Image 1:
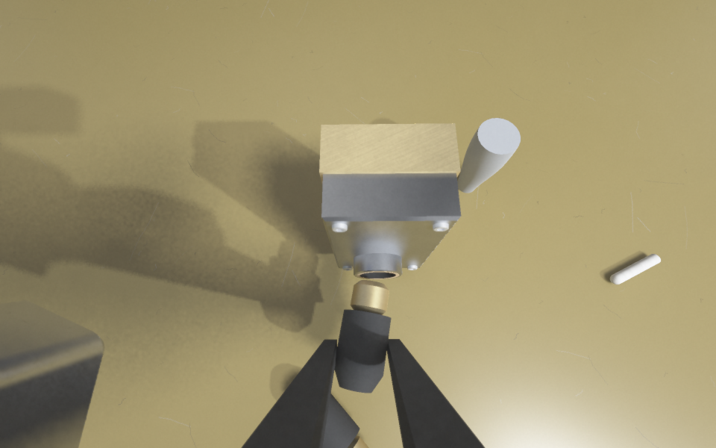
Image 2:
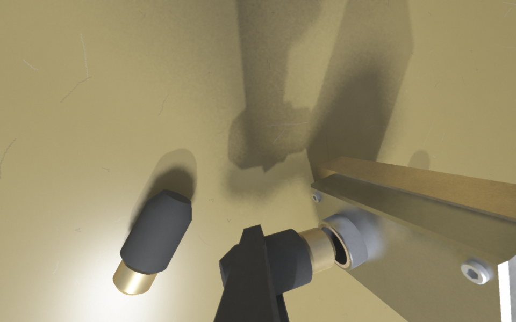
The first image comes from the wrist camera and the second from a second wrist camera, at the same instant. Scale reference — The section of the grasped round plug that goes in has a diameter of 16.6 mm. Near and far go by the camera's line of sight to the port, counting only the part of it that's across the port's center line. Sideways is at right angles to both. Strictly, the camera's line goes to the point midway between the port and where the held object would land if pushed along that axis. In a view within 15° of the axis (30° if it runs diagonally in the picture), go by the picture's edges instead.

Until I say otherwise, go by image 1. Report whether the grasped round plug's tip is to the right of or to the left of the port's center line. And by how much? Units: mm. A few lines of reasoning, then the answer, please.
Tip at [372, 283], port at [377, 275]
Gap along the axis ≈ 3.7 mm
Pushed straight in, it lands at [372, 274]
Its miss has a component of 5.5 px to the left
Scale that way ≈ 2.15 px/mm
Offset = 5.5 / 2.15 = 2.6 mm
=> left, 2.6 mm
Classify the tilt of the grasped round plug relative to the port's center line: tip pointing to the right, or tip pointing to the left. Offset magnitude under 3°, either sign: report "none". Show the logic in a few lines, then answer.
Tip at [372, 283]
30 mm back along its center line: [361, 351]
If it were straight, that would be at [373, 352]
The difference has a component of 12.2 px to the left
At about 2.32 px/mm, that's 12.2 / 2.32 = 5.3 mm
Its rear end leans asin(5.3 / 30) = 10° that way, so its tip points to the right
=> right
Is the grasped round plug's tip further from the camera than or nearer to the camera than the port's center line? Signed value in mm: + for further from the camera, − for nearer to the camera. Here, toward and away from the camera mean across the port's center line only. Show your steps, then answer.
Image 1: tip at [372, 283], port at [377, 275]
Image 2: tip at [326, 245], port at [333, 245]
Let g be the gap along the axis, d the offset away from image 1's camera, and s the offset to the right in image 1
s ≈ -2.6 mm
In image 1 it looks 3.4 mm out along the axis: 0.98 g + 0.18 d = 3.4
In image 2 it looks -1.1 mm across the axis (down is positive): -0.6 d + 0.8 s = -1.1
Solving: g = 3.8 mm, d = -1.6 mm
=> -1.6
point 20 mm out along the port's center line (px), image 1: [378, 319]
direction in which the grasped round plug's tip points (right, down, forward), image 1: [0.17, -0.93, 0.32]
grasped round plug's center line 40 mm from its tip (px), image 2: [236, 275]
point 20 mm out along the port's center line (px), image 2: [293, 266]
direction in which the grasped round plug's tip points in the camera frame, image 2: [0.93, -0.17, 0.32]
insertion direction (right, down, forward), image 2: [0.90, -0.34, 0.28]
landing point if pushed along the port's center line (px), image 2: [334, 241]
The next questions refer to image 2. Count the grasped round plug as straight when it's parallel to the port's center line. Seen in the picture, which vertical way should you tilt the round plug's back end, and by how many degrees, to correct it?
Down, 8°
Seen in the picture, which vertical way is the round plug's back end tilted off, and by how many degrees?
Up, 8°
